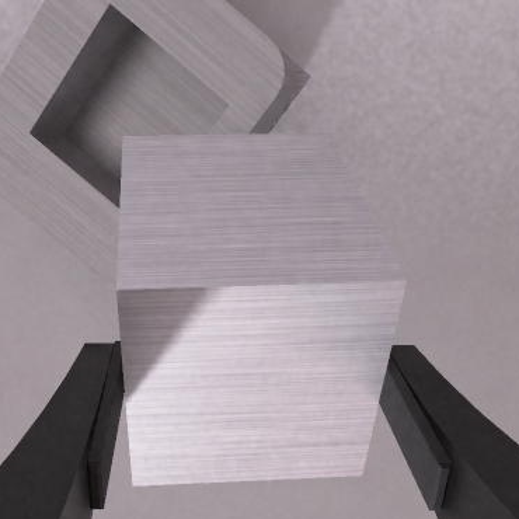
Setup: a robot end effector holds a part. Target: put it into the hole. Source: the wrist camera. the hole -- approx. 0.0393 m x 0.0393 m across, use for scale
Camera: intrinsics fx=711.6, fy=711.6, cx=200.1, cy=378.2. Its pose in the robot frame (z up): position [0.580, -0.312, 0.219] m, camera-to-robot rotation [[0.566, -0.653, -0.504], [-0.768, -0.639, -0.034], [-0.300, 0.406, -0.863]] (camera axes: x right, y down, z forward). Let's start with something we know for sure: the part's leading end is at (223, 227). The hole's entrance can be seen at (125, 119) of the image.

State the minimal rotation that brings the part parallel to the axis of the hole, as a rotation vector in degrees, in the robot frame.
[-26, 9, 4]
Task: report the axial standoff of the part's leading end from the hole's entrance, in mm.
43.6
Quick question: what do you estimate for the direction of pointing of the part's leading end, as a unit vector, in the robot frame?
[0.00, 0.44, -0.90]
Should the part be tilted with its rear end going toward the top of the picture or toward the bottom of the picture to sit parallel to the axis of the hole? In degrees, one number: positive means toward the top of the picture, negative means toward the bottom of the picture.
+23
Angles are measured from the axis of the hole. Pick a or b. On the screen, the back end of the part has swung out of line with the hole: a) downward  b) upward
a
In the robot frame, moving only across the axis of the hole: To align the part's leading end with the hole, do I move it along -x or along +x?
-x
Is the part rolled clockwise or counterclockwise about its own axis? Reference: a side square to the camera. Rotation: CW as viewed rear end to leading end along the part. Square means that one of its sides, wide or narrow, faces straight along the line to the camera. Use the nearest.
Clockwise
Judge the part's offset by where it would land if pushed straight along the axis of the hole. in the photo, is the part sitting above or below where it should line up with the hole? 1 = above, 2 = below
2
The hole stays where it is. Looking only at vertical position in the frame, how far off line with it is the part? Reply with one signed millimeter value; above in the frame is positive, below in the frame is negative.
-23.0 mm
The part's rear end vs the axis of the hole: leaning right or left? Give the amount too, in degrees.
15° right
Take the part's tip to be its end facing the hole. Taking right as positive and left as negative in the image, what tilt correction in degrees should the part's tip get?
15°
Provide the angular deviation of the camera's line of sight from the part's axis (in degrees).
29
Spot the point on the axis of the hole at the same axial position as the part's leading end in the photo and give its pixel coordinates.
(61, 110)
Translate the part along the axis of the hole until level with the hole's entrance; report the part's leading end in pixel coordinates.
(252, 211)
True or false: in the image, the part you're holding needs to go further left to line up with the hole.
True
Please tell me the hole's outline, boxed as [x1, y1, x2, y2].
[29, 3, 229, 226]
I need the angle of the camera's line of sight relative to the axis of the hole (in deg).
18
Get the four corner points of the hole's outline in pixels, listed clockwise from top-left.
(110, 3), (229, 104), (140, 226), (29, 133)
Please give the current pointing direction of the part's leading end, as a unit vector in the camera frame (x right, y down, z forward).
[-0.07, -0.65, 0.76]
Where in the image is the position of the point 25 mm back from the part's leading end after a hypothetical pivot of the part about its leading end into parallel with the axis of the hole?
(198, 241)
